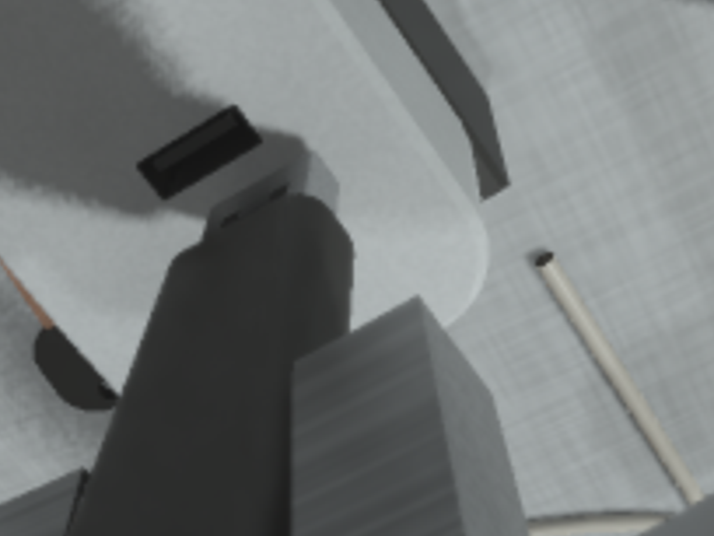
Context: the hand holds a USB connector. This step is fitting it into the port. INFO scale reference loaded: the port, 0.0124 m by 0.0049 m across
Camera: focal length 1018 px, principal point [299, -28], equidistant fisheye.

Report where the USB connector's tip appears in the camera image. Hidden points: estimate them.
[274, 196]
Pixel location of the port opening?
[198, 153]
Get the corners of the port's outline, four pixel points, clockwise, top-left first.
[133, 164], [234, 102], [264, 142], [163, 202]
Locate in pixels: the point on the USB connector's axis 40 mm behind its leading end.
[208, 490]
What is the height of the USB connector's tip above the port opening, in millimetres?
2 mm
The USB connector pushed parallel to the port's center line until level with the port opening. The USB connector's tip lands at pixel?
[277, 185]
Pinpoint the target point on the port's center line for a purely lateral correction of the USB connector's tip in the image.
[194, 163]
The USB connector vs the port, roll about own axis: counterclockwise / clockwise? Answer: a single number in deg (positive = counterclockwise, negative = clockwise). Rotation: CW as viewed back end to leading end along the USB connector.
-1
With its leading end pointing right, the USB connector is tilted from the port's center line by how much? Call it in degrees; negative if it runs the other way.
0
